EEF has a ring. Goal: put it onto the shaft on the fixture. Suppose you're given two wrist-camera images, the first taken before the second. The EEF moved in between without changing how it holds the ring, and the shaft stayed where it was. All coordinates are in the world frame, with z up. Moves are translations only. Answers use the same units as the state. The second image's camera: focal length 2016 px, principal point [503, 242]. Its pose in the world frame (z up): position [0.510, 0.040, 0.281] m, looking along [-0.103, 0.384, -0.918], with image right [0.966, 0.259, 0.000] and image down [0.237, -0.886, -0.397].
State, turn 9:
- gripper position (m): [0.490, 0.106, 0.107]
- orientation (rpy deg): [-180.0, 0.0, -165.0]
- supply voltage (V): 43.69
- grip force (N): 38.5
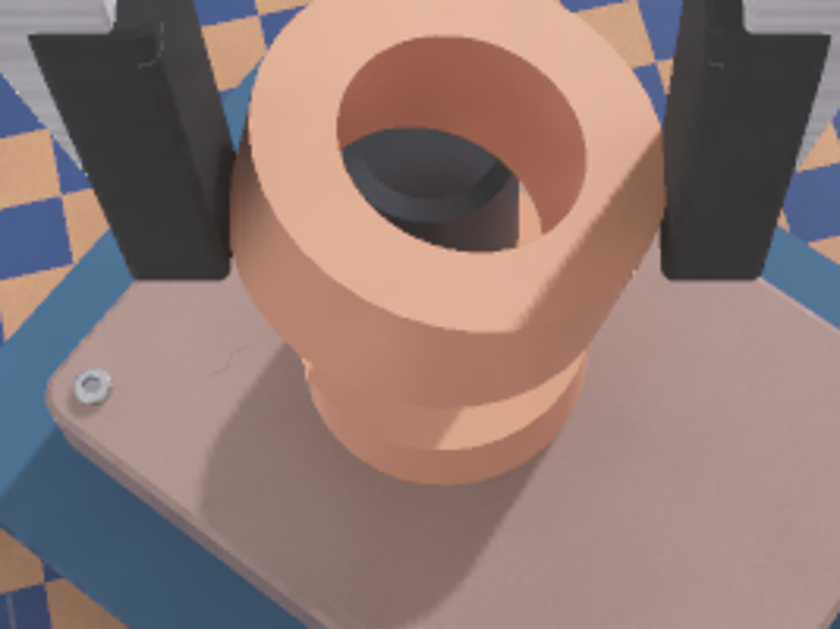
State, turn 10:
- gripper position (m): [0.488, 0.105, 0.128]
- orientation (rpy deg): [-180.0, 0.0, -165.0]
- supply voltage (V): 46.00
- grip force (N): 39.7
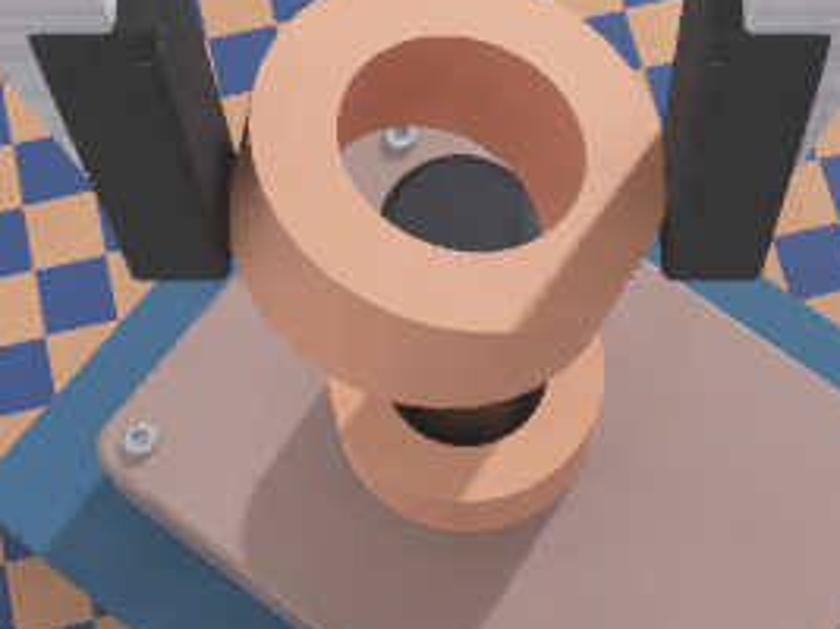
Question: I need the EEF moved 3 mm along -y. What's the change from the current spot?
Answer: [0.000, -0.003, 0.000]
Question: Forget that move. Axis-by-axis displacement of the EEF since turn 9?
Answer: [-0.002, -0.001, 0.021]
